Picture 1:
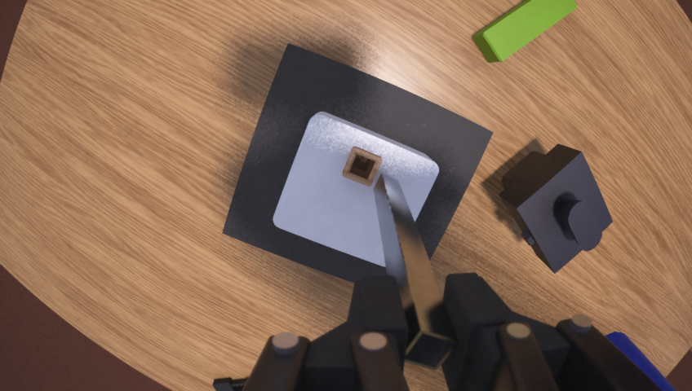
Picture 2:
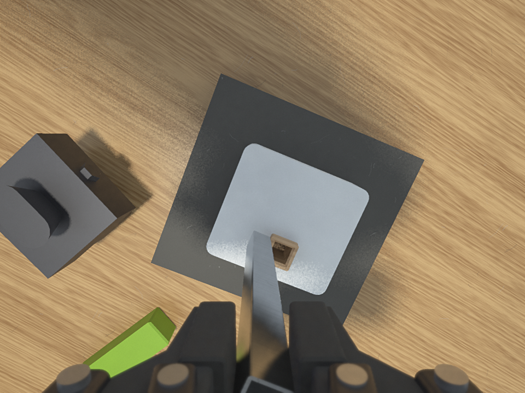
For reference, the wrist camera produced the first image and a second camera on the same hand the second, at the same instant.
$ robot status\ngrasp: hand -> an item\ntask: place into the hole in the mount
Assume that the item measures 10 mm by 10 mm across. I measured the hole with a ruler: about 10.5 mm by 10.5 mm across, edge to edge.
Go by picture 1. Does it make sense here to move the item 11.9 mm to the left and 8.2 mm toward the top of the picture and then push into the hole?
No. Swing the item's tail end 3 degrees toward the top of the picture, pivoting on its tip. Then make that move, and guide it straight in.
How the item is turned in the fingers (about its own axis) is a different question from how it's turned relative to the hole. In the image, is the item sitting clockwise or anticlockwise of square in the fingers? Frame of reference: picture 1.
clockwise
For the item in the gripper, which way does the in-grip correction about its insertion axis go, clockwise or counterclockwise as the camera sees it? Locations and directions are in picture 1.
counterclockwise
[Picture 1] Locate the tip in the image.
(385, 185)
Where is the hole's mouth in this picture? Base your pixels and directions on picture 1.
(362, 167)
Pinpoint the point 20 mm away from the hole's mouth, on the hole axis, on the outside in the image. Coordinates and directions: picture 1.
(364, 176)
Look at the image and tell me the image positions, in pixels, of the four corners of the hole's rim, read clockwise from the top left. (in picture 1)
(356, 154), (375, 162), (367, 180), (348, 172)
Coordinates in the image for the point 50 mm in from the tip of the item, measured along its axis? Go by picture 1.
(397, 226)
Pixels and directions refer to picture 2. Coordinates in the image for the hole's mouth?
(280, 253)
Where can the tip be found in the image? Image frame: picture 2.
(258, 242)
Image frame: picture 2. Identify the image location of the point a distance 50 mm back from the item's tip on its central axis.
(259, 276)
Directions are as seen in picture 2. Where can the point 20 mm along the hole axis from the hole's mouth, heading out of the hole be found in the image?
(282, 267)
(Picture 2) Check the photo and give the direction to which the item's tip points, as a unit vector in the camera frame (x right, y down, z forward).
[-0.02, -0.13, 0.99]
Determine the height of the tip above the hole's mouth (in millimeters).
4.6 mm
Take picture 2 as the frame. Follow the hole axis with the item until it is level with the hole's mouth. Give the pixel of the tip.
(258, 239)
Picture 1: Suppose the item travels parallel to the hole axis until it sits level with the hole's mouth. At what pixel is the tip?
(384, 182)
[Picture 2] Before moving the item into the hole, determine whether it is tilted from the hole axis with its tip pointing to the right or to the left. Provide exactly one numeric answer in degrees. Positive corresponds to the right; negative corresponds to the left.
-1
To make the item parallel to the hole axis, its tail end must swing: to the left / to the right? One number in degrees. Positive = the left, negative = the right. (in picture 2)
1
